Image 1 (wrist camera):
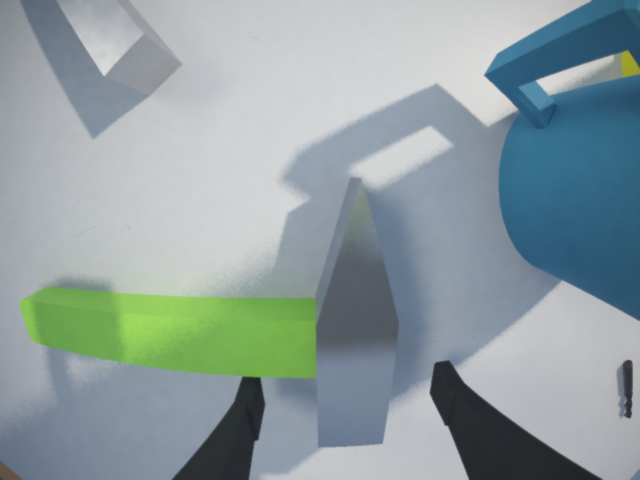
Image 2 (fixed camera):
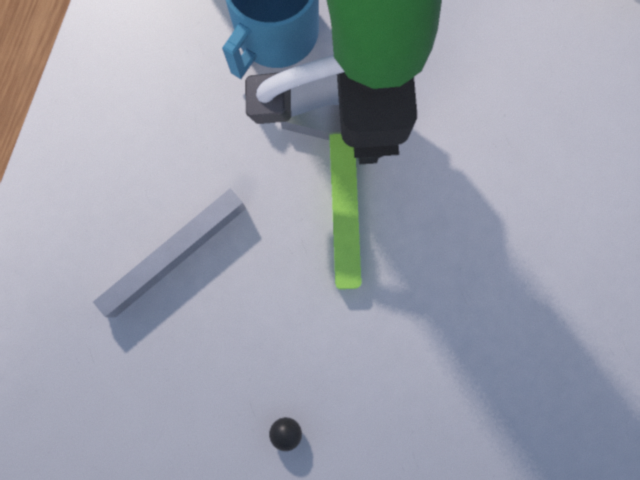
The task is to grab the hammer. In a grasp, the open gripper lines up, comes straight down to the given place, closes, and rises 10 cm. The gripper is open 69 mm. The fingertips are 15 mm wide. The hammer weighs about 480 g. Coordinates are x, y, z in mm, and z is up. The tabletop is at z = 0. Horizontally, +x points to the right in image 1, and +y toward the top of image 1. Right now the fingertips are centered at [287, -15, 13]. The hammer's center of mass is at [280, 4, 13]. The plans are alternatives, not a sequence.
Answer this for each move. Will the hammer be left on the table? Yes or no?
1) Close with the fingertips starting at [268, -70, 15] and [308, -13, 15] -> Yes
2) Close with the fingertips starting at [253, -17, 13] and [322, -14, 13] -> No
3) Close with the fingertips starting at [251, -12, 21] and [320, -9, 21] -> No
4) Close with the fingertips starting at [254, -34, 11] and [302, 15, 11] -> Yes
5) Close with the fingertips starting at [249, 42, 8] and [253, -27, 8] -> No
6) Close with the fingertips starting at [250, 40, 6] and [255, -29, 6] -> No
